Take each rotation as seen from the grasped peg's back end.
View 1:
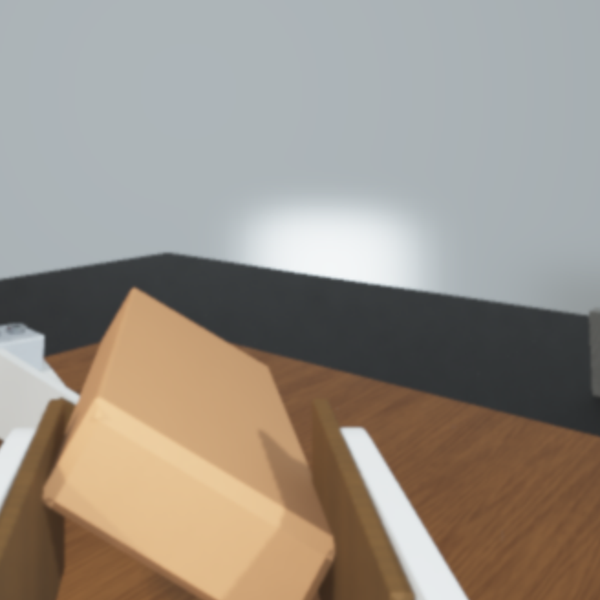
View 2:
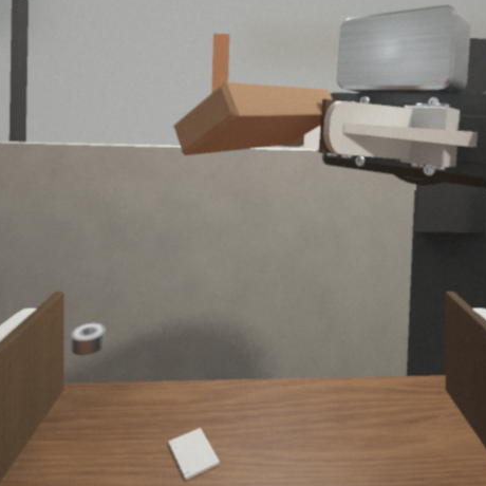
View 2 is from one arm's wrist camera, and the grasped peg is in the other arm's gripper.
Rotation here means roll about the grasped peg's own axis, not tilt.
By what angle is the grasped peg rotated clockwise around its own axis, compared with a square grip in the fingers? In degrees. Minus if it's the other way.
30

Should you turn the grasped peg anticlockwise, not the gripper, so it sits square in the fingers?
yes
